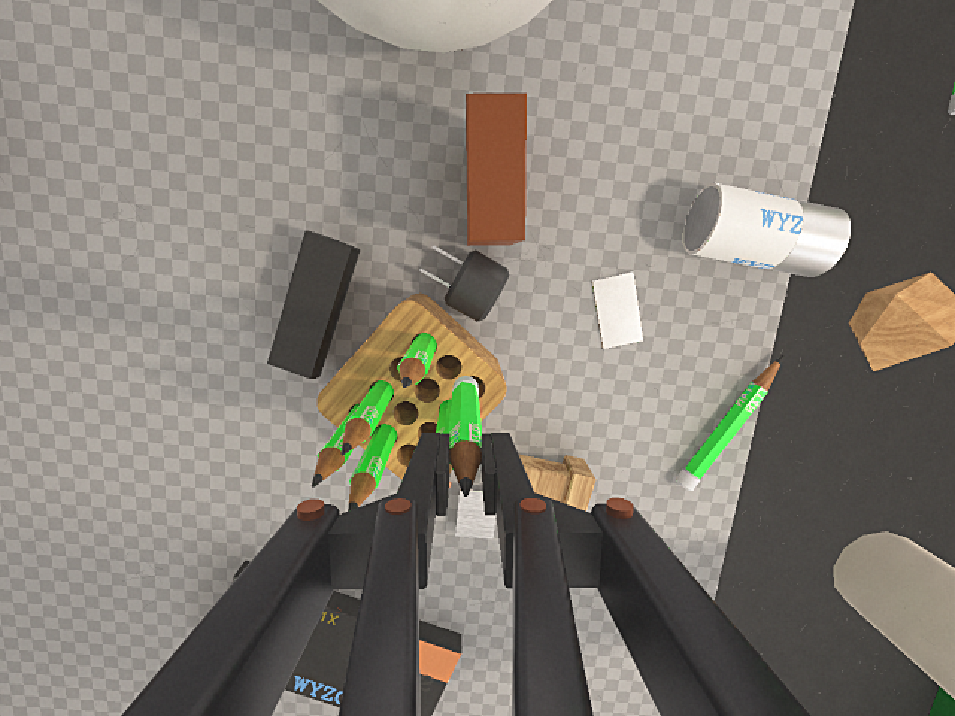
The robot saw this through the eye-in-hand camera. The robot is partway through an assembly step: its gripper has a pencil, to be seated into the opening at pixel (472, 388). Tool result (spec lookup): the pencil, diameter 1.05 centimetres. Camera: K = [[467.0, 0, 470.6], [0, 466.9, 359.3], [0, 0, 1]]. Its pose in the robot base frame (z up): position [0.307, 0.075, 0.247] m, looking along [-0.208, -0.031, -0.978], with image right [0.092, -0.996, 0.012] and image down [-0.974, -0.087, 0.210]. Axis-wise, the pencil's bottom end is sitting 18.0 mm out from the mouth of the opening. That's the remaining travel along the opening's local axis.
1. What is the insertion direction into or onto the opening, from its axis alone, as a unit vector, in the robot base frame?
[0.00, 0.00, -1.00]

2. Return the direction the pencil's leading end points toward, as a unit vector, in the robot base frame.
[0.00, 0.00, -1.00]

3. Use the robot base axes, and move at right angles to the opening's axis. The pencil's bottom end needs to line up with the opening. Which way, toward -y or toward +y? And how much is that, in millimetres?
-y, 4 mm

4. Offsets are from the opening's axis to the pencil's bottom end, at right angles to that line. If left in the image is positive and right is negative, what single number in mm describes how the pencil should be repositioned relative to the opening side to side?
-3 mm

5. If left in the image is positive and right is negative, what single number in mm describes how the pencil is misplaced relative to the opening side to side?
+3 mm

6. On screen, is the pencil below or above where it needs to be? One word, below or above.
above

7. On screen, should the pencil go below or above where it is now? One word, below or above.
below
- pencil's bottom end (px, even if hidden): [465, 387]
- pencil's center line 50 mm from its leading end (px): [465, 432]
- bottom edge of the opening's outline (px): [472, 400]
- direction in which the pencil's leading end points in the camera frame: [-0.01, -0.21, 0.98]
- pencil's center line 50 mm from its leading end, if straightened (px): [465, 432]
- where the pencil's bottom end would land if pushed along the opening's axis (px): [465, 377]
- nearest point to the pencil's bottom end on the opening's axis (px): [473, 400]
